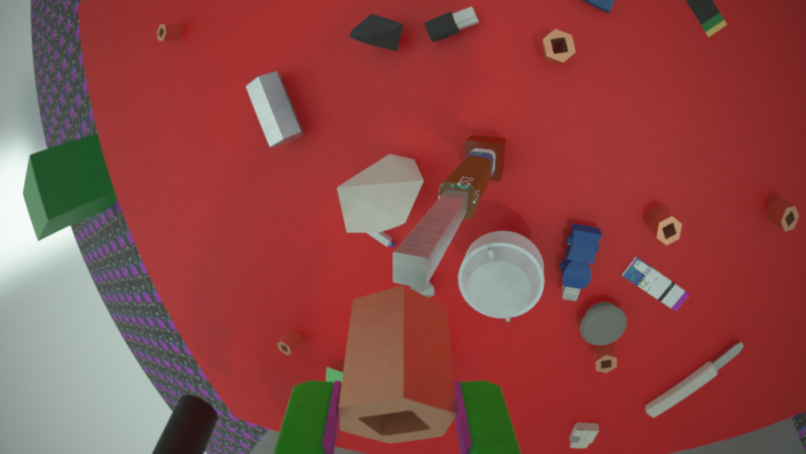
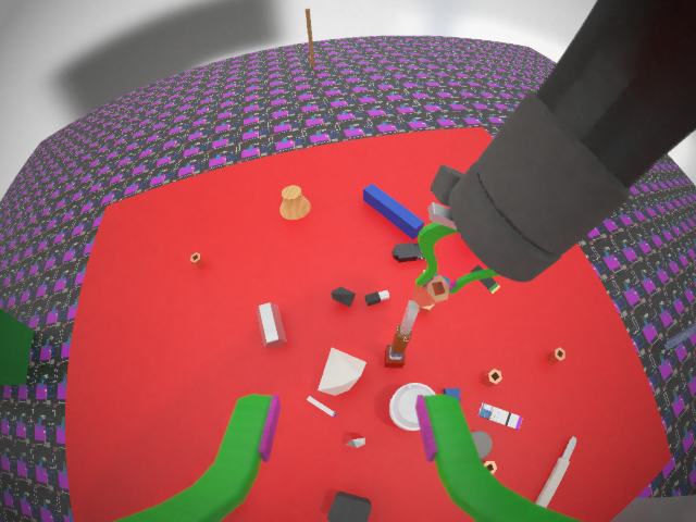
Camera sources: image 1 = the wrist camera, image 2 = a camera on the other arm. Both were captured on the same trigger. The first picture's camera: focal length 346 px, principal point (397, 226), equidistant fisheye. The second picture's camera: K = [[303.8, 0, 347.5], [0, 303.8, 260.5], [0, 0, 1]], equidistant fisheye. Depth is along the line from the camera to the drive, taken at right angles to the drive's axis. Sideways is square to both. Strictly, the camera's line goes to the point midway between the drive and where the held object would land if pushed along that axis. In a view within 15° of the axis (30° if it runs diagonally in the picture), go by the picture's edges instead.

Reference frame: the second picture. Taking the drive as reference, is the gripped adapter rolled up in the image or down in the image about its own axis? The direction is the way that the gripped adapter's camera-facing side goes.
down
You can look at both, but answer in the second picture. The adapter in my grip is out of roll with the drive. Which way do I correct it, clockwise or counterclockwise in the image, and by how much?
Clockwise, by 22°.
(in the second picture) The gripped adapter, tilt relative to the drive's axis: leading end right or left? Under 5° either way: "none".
left
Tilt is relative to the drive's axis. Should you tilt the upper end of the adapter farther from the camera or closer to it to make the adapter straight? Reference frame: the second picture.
farther
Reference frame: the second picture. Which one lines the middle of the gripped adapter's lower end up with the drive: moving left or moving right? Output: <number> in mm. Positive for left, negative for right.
4.2
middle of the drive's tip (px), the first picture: (409, 270)
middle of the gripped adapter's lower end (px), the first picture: (397, 319)
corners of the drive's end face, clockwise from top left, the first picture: (392, 251), (427, 258), (425, 288), (392, 282)
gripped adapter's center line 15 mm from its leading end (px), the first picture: (396, 380)
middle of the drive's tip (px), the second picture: (413, 305)
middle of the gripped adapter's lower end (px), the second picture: (422, 295)
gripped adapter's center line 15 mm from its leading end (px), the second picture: (432, 291)
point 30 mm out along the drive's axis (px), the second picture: (419, 289)
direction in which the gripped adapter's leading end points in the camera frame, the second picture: [-0.28, 0.31, 0.91]
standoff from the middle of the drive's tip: 20.6 mm
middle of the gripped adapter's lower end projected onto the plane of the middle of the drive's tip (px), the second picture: (418, 305)
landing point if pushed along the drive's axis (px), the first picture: (425, 273)
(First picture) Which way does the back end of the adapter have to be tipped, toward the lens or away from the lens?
Toward the lens
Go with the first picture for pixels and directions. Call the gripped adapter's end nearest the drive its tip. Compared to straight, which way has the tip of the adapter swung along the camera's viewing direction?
Toward the camera
